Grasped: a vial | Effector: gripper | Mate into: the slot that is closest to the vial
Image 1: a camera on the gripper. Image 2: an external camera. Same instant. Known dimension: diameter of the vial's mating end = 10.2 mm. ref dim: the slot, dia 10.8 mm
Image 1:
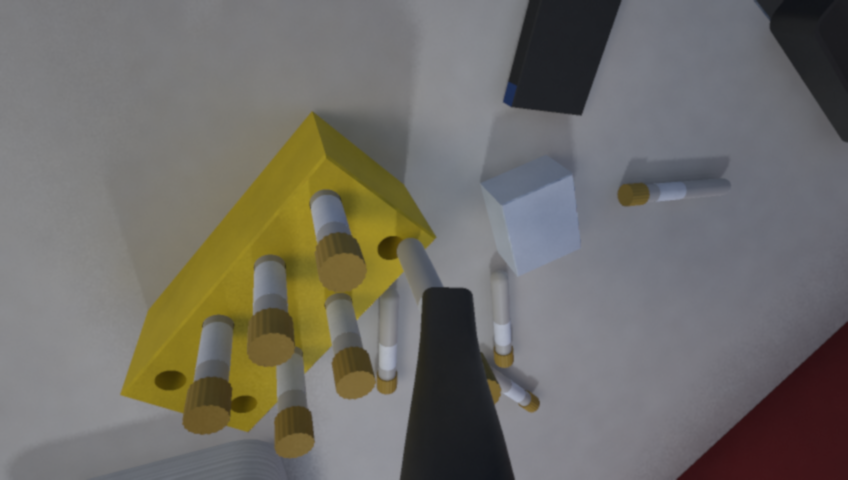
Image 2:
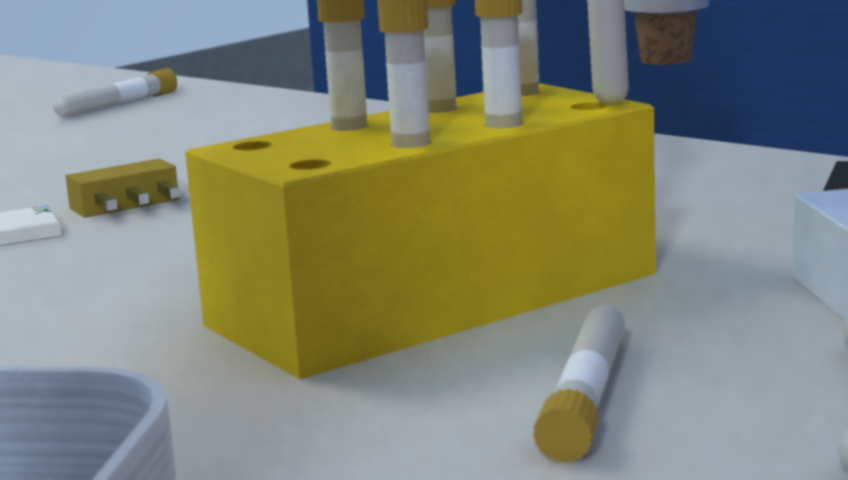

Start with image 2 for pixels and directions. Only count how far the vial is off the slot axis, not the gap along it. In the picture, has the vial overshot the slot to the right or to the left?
It has overshot to the right.
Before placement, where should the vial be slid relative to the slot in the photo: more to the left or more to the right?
It should be slid more to the left.
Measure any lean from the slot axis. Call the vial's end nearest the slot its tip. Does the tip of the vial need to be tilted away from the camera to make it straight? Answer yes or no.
yes
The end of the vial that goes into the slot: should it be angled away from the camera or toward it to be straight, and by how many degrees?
Away from the camera, 2°
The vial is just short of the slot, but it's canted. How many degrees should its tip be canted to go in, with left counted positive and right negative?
+2°
